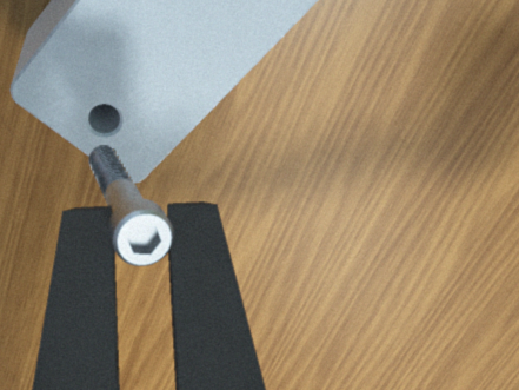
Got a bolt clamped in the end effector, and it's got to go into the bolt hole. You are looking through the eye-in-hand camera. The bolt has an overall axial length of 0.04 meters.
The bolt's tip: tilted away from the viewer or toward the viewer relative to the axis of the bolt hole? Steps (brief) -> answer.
Tip at x=103, y=158
30 mm back along its center line: x=132, y=215
If it were straight, that would be at x=99, y=244
The difference has a component of 27.5 px toward the viewer
At about 5.17 px/mm, that's 27.5 / 5.17 = 5.3 mm
Its tail end leans asin(5.3 / 30) = 10° that way, so its tip points away from the viewer
Final answer: away
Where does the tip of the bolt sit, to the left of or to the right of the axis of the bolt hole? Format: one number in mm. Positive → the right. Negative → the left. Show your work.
Tip at x=103, y=158, bolt hole at x=104, y=120
Gap along the axis ≈ 28.6 mm
Pushed straight in, it lands at x=105, y=99
Its miss has a component of 0.5 px to the right
Scale that way ≈ 4.33 px/mm
Offset = 0.5 / 4.33 = 0.1 mm
Final answer: 0.1
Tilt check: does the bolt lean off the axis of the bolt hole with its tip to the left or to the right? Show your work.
Tip at x=103, y=158
30 mm back along its center line: x=132, y=215
If it were straight, that would be at x=99, y=244
The difference has a component of 30.7 px to the right
At about 6.17 px/mm, that's 30.7 / 6.17 = 5.0 mm
Its tail end leans asin(5.0 / 30) = 10° that way, so its tip points to the left
Final answer: left
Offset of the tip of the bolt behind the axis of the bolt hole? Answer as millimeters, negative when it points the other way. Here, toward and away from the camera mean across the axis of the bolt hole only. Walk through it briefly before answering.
Tip at x=103, y=158, bolt hole at x=104, y=120
Gap along the axis ≈ 28.6 mm
Pushed straight in, it lands at x=105, y=99
Its miss has a component of 20.2 px toward the viewer
Scale that way ≈ 4.05 px/mm
Offset = 20.2 / 4.05 = 5.0 mm
Final answer: -5.0
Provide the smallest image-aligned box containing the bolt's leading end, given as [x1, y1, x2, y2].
[88, 144, 117, 172]
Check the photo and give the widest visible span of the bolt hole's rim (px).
32
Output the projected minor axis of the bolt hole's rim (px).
29
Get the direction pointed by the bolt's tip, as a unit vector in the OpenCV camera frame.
[-0.19, -0.44, 0.88]
